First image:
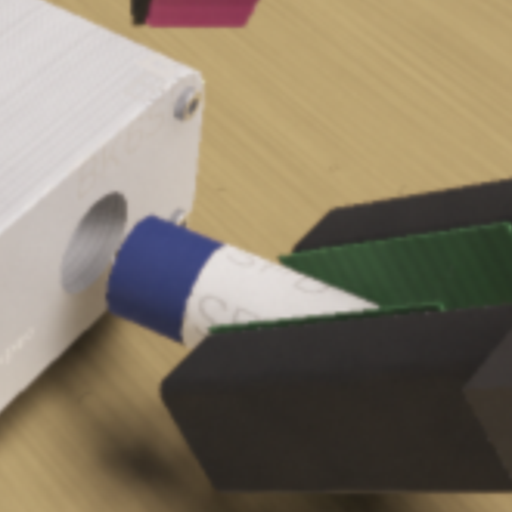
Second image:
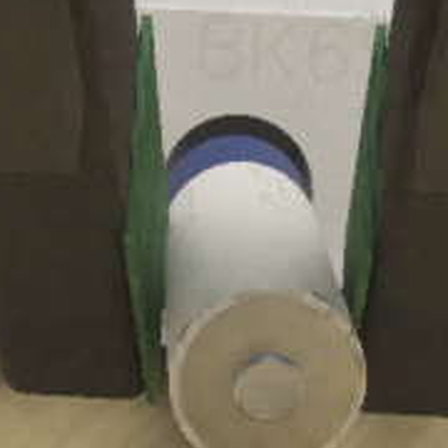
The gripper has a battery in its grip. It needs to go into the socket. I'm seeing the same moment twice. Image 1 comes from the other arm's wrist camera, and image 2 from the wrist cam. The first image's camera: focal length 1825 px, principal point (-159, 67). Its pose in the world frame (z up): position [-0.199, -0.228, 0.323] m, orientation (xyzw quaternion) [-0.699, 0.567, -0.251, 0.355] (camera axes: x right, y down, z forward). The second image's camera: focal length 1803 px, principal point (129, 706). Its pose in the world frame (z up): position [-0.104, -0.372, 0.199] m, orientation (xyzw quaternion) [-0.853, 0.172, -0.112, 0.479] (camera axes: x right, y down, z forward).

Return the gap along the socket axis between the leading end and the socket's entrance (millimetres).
6 mm

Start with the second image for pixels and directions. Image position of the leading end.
(233, 210)

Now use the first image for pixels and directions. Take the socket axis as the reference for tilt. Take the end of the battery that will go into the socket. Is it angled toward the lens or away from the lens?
Toward the lens

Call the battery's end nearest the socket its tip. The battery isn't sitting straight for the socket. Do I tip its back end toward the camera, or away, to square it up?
Toward

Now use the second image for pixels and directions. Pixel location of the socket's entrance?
(235, 192)

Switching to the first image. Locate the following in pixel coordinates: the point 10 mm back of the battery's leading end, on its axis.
(199, 292)

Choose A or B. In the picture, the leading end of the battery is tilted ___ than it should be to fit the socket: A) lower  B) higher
A

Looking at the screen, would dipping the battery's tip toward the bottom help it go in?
No

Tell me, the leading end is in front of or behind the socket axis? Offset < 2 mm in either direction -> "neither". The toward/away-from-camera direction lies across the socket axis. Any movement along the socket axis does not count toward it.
neither

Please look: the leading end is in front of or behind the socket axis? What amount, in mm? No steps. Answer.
0 mm

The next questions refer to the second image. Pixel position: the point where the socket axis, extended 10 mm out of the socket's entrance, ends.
(231, 221)

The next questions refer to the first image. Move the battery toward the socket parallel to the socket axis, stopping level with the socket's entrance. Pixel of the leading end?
(94, 243)

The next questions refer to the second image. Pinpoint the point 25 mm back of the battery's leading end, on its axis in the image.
(248, 285)

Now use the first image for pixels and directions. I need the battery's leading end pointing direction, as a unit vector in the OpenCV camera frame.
[-0.80, -0.32, 0.51]

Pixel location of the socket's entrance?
(94, 243)

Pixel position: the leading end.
(131, 263)

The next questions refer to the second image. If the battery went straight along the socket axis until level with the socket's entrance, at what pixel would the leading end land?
(235, 193)

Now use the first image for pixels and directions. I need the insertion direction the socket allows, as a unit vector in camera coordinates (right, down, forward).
[-0.74, -0.39, 0.55]

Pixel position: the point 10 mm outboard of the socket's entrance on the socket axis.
(156, 276)

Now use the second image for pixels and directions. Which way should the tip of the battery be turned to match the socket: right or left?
Right

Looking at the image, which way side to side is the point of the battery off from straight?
Left

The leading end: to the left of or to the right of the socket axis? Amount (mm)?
0 mm
